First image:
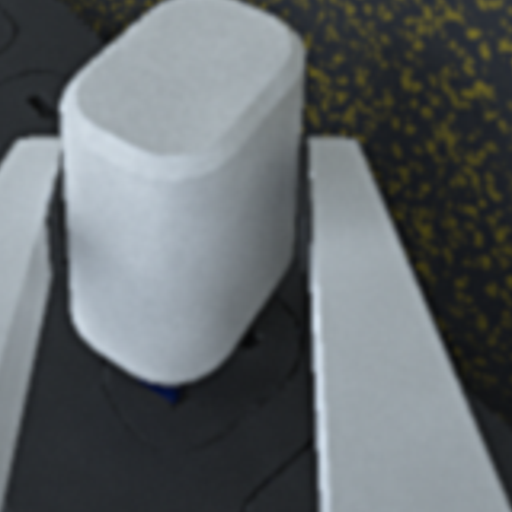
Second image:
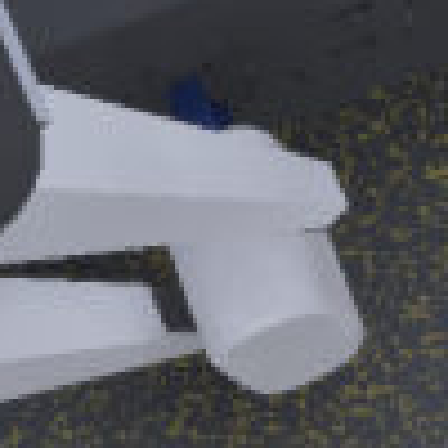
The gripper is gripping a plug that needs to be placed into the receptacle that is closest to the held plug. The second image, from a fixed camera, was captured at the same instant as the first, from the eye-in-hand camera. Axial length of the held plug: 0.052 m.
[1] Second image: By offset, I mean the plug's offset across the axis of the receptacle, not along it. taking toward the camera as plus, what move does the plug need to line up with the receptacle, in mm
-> -2.8 mm
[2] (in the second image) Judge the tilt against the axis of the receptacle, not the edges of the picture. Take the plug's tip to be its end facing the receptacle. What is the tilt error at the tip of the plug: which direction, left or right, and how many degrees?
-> Right, 3.8°
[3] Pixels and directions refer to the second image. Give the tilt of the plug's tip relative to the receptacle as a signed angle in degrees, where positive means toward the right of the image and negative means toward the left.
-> +3.8°
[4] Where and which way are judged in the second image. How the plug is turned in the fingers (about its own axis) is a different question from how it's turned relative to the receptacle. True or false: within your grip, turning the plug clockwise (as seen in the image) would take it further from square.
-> True
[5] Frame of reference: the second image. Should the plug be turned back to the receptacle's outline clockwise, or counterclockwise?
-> clockwise
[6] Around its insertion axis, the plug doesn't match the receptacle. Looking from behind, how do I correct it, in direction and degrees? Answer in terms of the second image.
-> Clockwise by 19.3°
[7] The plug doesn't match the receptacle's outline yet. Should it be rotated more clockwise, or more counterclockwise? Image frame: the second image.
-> It should be rotated more clockwise.
